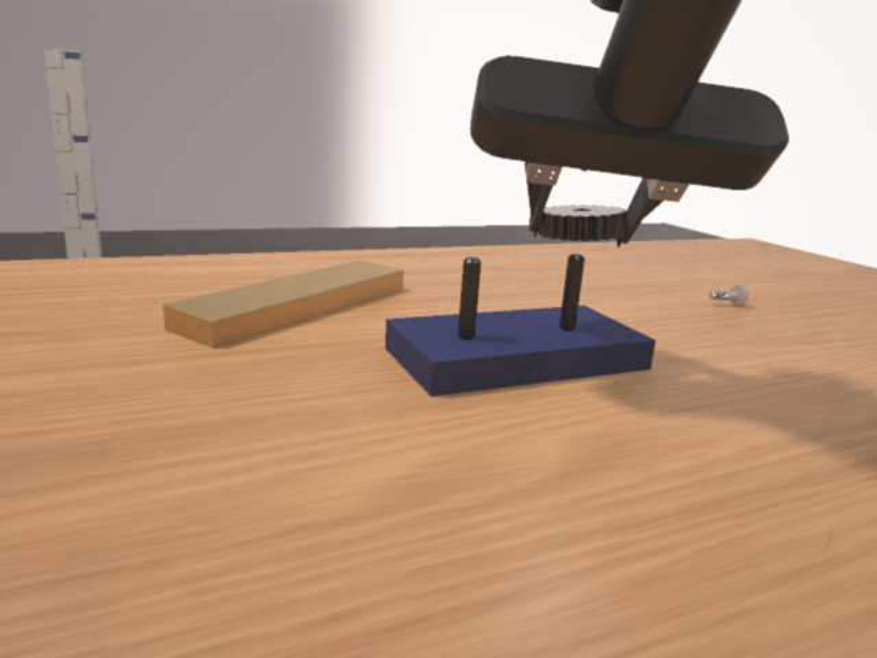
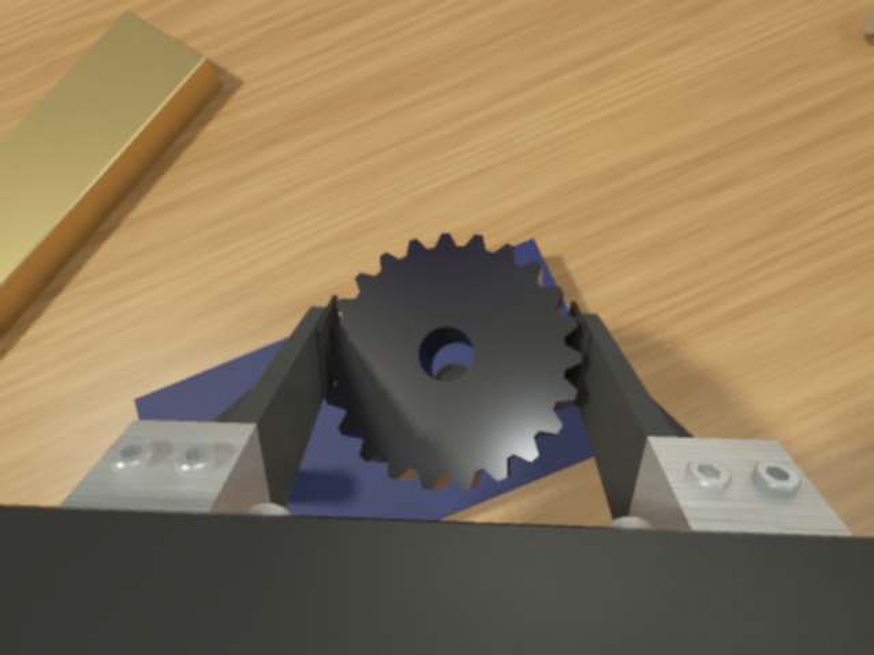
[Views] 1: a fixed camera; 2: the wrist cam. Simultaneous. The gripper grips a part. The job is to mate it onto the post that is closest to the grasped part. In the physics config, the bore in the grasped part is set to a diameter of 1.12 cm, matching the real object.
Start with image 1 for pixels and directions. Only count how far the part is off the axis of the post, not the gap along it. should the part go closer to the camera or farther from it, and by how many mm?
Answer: closer to the camera, 2 mm
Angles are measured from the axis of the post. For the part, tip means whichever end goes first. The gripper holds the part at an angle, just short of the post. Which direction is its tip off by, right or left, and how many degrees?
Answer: Right, 5 degrees
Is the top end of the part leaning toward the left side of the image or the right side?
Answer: Left side
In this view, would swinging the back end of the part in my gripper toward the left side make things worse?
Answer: Yes
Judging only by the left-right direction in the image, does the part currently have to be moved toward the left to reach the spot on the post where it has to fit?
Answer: Yes
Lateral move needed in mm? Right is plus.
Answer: -1 mm
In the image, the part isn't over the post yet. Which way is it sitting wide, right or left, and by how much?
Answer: Right, 1 mm
